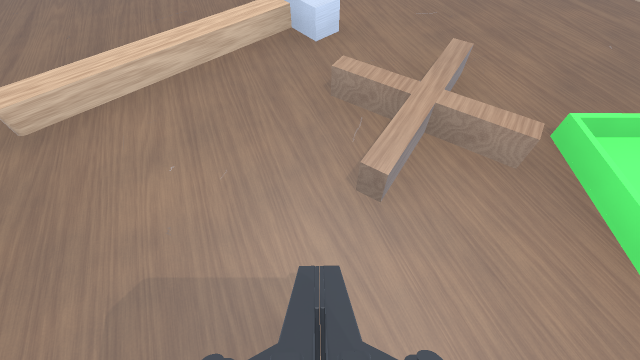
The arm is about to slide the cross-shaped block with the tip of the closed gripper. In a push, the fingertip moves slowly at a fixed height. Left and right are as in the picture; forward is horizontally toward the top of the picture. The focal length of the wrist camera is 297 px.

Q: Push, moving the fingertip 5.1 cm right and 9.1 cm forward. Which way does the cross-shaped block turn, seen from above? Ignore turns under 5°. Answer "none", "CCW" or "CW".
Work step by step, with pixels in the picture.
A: The push goes from (319, 293) to (407, 134).
In the picture, it goes mostly up.
The center of mass is at (422, 107). Projected to the push's height, it's at (424, 103).
The push's line passes through the center of mass.
Pushing up, through the center of mass, slides it with almost no turn.
Answer: none

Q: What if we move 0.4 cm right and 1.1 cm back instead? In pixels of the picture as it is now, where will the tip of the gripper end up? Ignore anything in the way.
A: (329, 324)

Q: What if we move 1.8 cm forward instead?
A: (319, 250)

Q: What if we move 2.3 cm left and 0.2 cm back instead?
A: (262, 298)

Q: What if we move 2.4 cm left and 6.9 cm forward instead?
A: (275, 163)
